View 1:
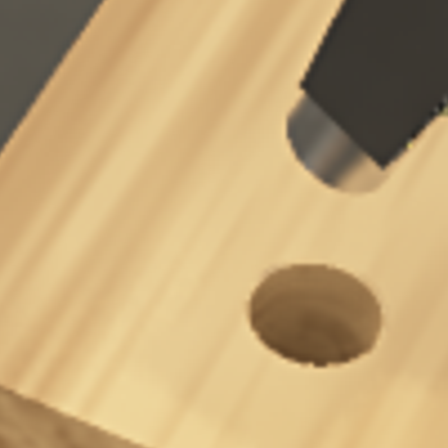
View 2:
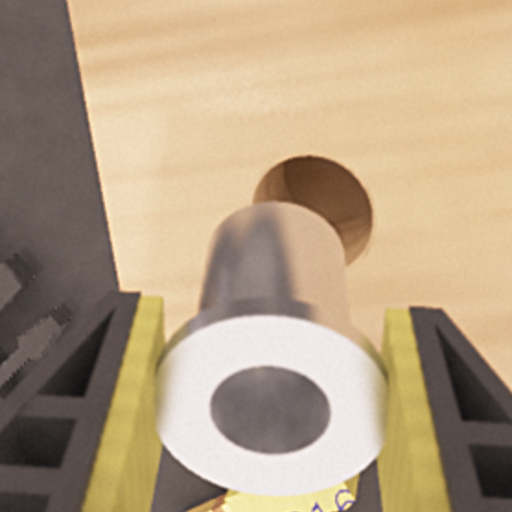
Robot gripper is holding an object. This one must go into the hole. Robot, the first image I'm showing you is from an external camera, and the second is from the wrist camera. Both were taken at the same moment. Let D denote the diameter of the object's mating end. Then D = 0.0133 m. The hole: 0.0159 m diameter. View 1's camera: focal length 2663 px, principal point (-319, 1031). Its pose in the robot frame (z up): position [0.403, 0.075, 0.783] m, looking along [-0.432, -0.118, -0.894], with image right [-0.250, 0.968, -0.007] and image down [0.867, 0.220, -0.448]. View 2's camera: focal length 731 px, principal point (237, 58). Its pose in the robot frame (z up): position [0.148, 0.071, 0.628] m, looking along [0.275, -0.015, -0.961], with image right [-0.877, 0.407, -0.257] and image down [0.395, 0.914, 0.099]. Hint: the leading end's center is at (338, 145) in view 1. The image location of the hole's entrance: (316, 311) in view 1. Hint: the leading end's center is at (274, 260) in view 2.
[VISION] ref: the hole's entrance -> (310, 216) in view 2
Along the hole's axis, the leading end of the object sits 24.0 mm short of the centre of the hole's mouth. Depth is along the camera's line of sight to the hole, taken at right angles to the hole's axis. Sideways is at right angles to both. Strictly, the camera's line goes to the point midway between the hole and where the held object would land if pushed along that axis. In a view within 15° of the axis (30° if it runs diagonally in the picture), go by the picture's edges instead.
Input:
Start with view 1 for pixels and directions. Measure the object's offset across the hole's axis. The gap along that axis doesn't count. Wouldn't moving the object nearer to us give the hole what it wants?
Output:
Yes
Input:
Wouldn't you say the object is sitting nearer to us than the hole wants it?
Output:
No
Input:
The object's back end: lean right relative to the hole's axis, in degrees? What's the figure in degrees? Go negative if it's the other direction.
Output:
20
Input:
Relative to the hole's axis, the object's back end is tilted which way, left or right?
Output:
right
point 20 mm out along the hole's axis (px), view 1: (353, 188)
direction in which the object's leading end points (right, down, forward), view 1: [-0.33, 0.38, 0.86]
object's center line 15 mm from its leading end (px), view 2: (270, 384)
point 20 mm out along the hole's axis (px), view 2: (278, 276)
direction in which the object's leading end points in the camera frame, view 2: [0.07, -0.39, 0.92]
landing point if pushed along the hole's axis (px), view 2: (314, 191)
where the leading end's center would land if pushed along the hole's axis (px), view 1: (295, 295)
